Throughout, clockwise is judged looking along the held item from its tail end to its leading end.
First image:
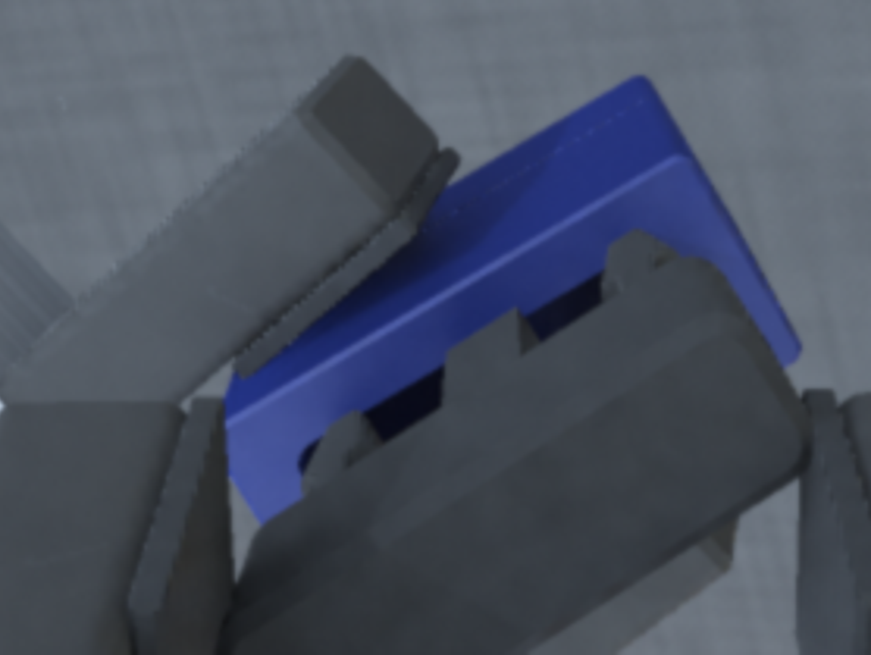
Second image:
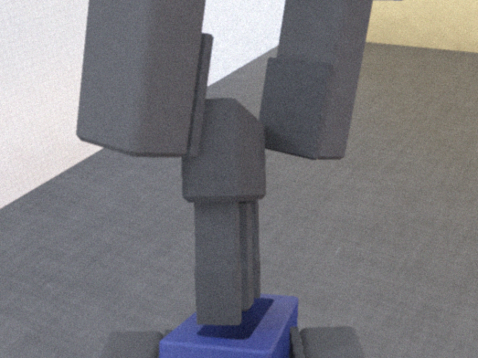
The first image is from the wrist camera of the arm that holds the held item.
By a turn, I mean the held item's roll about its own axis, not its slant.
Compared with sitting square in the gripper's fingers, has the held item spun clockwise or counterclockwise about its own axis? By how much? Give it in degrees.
Counterclockwise, 32°
